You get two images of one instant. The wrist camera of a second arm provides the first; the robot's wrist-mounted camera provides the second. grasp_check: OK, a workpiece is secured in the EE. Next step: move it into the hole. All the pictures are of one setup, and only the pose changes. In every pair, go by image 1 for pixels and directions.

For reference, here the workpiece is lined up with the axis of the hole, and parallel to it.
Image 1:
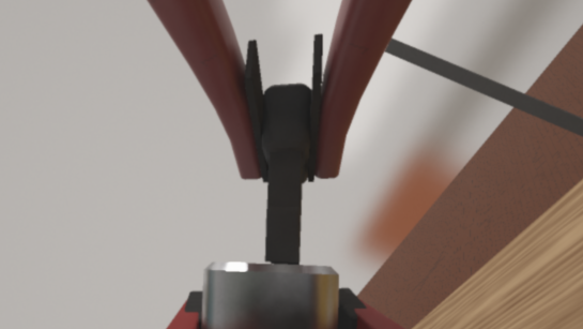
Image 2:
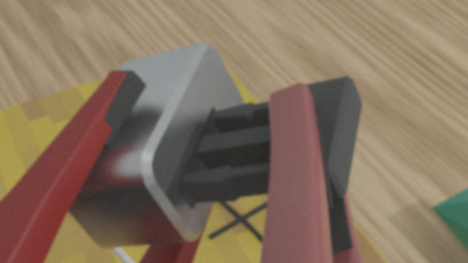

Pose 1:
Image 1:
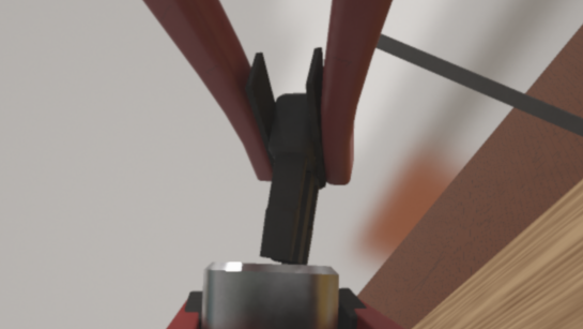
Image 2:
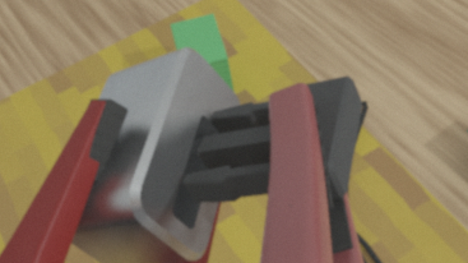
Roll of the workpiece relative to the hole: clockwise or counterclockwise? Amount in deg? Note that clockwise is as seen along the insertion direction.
Clockwise, 9.7 degrees
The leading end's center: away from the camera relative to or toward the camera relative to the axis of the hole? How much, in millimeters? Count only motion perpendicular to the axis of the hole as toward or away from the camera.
Away, 5 mm
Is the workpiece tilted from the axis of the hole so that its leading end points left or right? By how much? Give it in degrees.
Left, 6.7 degrees
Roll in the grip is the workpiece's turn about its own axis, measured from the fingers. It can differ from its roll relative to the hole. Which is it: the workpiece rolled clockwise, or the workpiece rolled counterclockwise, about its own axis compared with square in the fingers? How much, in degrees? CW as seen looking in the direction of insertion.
0.0 degrees

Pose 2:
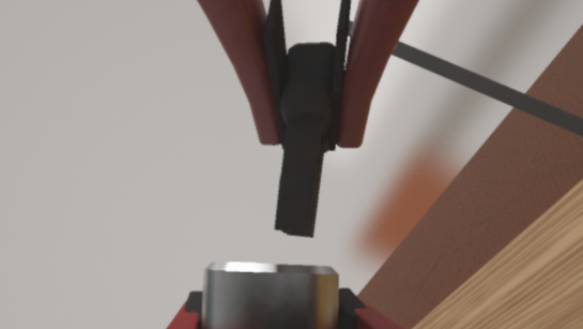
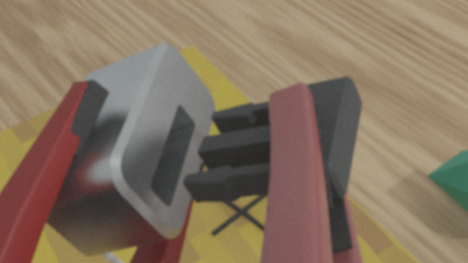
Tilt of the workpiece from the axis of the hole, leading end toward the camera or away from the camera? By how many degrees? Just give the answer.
Away, 4.2 degrees
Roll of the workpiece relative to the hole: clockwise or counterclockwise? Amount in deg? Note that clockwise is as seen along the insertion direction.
Clockwise, 3.9 degrees
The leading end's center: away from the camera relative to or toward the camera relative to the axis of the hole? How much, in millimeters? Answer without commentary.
Toward, 1 mm
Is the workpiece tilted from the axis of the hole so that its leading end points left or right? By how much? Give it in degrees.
Left, 5.0 degrees
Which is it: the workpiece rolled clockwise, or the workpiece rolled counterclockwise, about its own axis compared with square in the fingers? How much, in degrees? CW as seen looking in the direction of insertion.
Clockwise, 0.1 degrees
